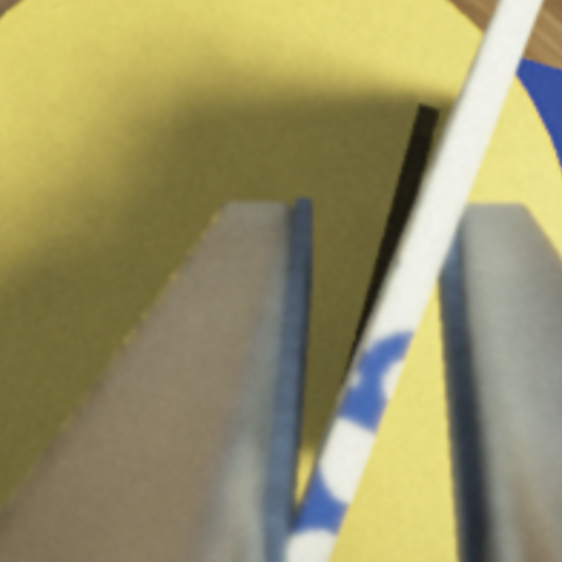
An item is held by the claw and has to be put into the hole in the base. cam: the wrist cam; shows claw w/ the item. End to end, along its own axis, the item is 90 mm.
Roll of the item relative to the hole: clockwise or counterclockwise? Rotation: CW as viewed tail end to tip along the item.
clockwise
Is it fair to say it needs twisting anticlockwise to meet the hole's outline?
Yes
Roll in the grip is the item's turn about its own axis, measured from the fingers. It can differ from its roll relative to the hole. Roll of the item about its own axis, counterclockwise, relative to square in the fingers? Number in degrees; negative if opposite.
-23.2
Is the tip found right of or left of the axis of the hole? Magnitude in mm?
2.6 mm right
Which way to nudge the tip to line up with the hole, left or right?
left
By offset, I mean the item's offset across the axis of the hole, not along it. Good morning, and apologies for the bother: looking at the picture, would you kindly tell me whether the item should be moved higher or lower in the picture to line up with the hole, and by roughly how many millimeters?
Lower, by 2.5 mm
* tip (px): (400, 265)
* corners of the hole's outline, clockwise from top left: (419, 103), (440, 109), (337, 491), (313, 483)
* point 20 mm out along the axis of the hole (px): (381, 286)
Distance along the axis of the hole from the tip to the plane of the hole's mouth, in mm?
Can't tell exactly when looking along the axis: about 0 to 9 mm. A side view would help.
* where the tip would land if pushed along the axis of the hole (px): (400, 266)
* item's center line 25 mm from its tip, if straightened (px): (404, 262)
